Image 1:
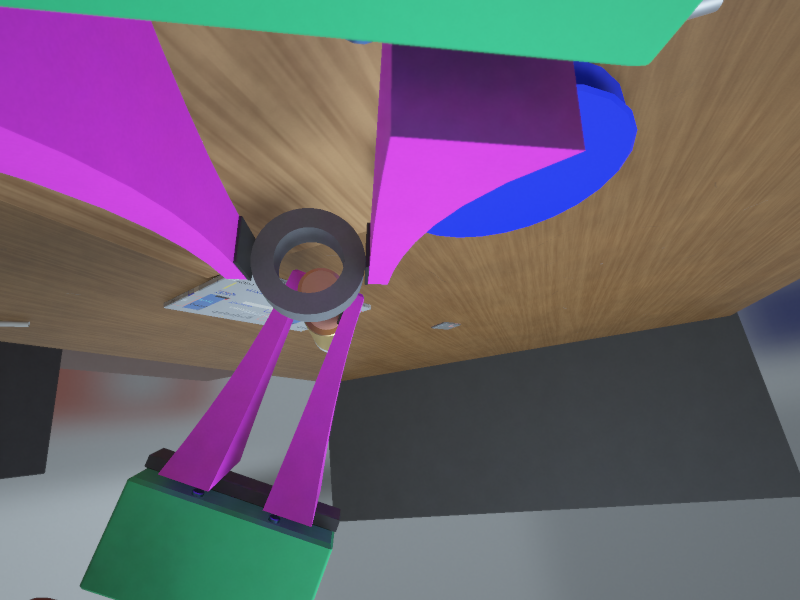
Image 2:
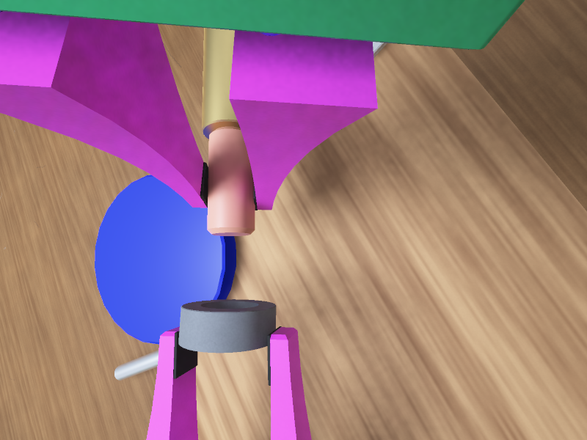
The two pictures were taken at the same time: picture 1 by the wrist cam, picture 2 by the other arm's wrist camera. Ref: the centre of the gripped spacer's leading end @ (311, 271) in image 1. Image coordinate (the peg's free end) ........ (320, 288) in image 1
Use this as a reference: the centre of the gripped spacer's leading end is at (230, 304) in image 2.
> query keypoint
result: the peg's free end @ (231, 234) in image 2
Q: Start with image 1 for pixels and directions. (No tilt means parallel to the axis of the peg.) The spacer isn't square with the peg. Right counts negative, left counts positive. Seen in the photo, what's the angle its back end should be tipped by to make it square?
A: 2°
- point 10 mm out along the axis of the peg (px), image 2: (231, 257)
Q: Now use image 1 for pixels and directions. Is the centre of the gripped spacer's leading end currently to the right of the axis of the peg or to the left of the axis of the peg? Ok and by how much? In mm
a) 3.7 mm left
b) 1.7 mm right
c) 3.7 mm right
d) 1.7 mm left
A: d
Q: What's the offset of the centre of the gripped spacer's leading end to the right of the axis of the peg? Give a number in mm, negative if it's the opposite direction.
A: -1.7
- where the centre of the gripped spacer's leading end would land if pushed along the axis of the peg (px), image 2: (230, 233)
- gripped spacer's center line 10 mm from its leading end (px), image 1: (310, 263)
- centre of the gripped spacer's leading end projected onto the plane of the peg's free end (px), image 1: (318, 293)
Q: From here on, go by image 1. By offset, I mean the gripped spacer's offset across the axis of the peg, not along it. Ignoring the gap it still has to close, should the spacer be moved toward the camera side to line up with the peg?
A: No
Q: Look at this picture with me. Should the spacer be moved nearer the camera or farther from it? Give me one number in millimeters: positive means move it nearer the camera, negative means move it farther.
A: -2.2 mm
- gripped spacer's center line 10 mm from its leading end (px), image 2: (229, 329)
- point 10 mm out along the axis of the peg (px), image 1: (318, 281)
